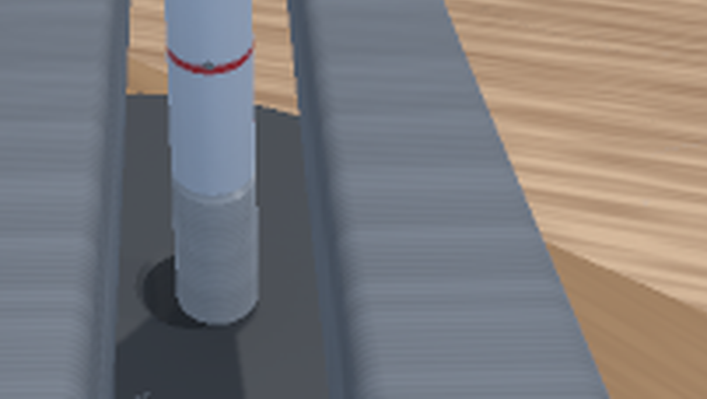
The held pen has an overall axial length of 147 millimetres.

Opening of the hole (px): (194, 283)
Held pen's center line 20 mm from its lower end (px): (211, 113)
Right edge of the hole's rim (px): (247, 282)
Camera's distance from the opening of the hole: 15.2 cm

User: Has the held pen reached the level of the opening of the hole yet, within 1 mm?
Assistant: Yes
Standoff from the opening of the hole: 0.3 mm
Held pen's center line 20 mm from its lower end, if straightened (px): (210, 103)
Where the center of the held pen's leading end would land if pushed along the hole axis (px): (217, 303)

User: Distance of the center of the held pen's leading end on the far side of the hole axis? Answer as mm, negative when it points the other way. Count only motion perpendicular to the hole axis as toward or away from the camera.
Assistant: -2.5

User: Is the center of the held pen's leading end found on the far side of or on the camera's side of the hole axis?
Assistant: Camera's side

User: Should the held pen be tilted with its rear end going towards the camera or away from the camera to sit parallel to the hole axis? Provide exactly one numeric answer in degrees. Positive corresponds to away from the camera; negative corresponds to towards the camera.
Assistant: 3.7

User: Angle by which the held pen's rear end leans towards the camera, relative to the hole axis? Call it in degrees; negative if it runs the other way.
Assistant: 3.7

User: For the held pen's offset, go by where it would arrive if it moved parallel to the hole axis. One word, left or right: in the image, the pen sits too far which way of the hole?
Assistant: right

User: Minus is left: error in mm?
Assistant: 2.0 mm
